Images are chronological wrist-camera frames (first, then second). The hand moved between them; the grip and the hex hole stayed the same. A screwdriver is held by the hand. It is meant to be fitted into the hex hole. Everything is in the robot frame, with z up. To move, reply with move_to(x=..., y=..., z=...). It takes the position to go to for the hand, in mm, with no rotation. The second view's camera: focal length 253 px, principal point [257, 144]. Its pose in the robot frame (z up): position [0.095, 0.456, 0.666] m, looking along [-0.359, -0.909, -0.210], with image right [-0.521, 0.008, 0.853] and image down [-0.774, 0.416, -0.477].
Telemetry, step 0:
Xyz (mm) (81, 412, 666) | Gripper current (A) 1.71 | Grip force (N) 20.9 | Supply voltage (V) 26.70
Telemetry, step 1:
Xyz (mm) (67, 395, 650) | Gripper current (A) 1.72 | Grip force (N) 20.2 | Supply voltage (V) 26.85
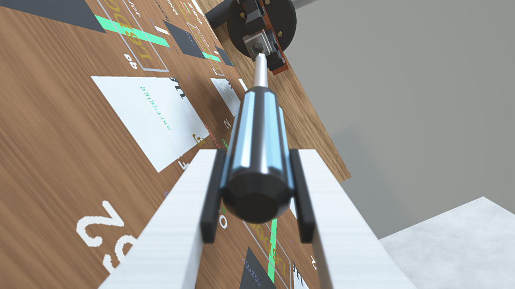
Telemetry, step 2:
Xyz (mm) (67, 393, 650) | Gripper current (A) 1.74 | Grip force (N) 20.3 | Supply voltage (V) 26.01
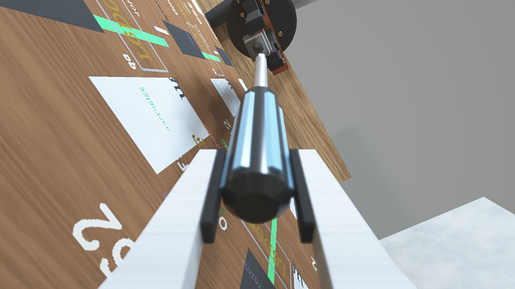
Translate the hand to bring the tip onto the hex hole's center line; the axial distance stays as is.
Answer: move_to(x=72, y=394, z=650)
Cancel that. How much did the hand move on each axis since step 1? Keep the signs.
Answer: (0, -2, 0)
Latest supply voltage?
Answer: 26.01 V
